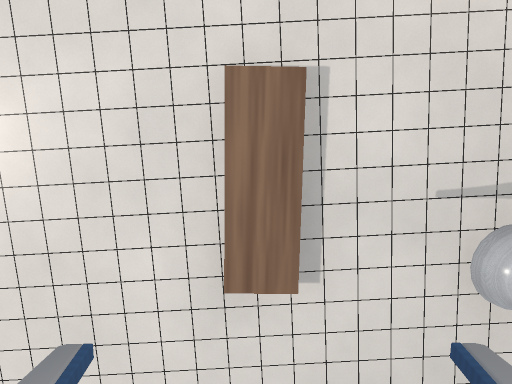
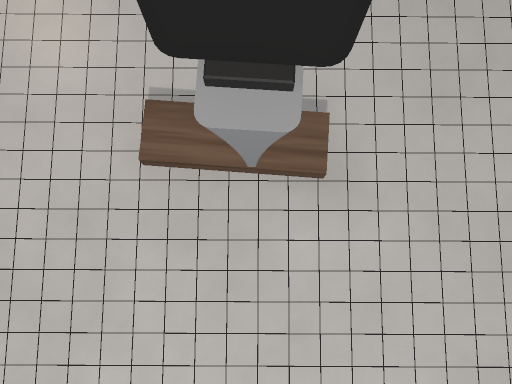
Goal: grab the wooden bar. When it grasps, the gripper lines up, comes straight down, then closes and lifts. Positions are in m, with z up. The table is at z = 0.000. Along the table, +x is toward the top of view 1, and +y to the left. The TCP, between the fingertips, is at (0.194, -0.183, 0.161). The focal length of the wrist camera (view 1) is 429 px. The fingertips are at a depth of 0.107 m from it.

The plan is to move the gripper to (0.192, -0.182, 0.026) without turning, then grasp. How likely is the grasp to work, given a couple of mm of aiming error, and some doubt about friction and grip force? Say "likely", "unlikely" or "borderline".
unlikely

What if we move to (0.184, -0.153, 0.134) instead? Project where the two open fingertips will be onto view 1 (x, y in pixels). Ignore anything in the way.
(32, 333) and (314, 333)

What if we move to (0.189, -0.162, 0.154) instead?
(22, 354) and (356, 353)

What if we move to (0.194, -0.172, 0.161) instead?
(49, 350) and (405, 349)

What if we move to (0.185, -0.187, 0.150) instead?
(126, 358) and (443, 357)

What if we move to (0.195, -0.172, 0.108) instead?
(115, 268) and (355, 268)

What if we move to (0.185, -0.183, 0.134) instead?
(126, 329) and (408, 328)
